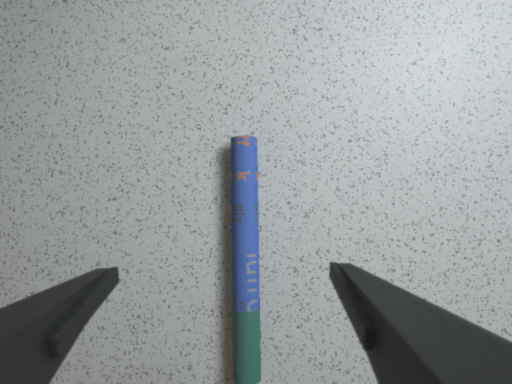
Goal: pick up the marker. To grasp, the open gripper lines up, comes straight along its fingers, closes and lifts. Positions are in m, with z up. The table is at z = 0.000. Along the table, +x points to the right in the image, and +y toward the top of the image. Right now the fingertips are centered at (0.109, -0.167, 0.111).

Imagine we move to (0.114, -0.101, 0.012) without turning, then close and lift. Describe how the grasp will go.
It slips out of the fingers as they lift.

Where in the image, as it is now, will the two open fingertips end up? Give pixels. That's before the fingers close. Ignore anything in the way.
(187, 136) and (303, 134)

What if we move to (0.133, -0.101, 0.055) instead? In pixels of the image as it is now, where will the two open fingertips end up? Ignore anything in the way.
(212, 119) and (354, 116)

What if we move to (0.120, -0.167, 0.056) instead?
(183, 257) and (330, 254)

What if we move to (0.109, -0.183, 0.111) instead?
(118, 324) and (329, 320)

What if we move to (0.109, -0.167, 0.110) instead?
(120, 273) and (328, 269)

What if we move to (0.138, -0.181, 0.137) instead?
(198, 343) and (463, 337)

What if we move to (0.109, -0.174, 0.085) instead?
(142, 283) and (316, 280)

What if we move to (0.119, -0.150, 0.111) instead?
(151, 223) and (358, 219)
